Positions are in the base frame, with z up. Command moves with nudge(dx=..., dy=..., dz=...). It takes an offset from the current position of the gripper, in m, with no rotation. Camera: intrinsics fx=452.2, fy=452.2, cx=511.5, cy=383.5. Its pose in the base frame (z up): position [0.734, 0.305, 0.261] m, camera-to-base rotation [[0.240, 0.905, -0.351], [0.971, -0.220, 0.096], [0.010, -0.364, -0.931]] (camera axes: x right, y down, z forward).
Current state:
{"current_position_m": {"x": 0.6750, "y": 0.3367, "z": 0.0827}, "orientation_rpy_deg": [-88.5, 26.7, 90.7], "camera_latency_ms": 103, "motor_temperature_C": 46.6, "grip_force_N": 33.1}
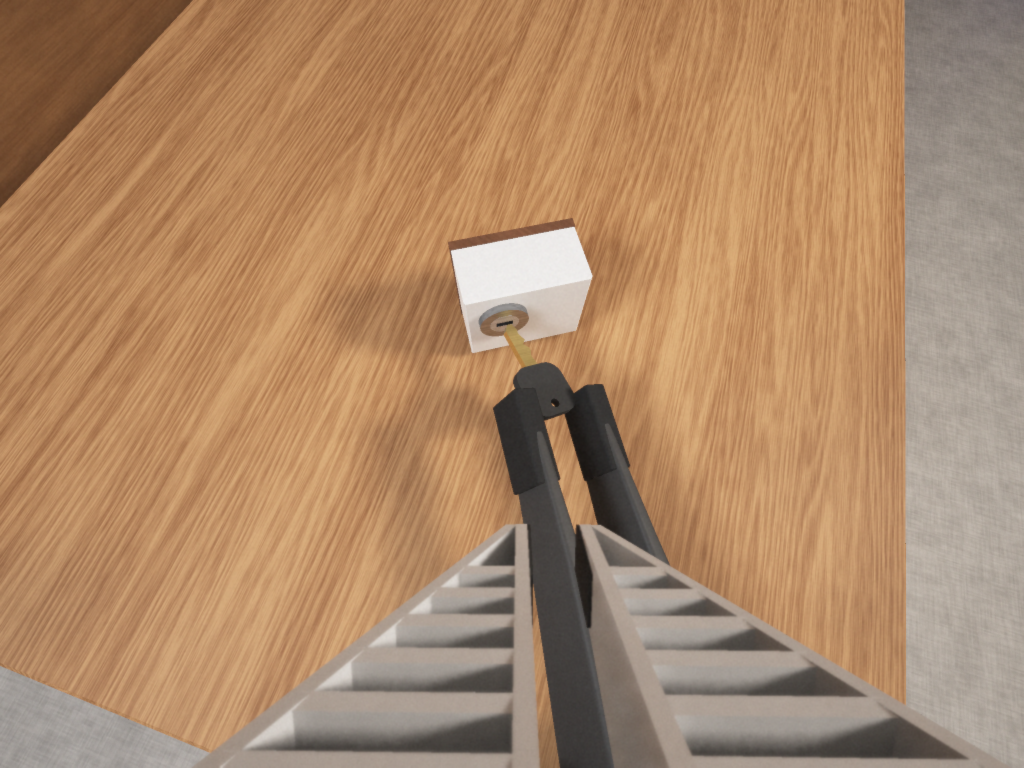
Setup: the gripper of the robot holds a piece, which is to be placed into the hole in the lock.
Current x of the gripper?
0.6750 m
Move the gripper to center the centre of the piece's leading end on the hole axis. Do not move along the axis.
nudge(dx=0.0000, dy=-0.0012, dz=-0.0001)
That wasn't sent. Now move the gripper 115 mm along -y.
nudge(dx=0.0000, dy=-0.1150, dz=0.0000)
